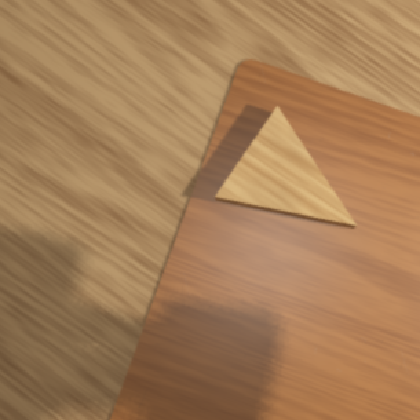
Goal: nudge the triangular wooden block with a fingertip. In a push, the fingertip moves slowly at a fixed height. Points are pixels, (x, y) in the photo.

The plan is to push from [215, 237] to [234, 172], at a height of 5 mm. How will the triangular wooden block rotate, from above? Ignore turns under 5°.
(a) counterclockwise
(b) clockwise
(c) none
b
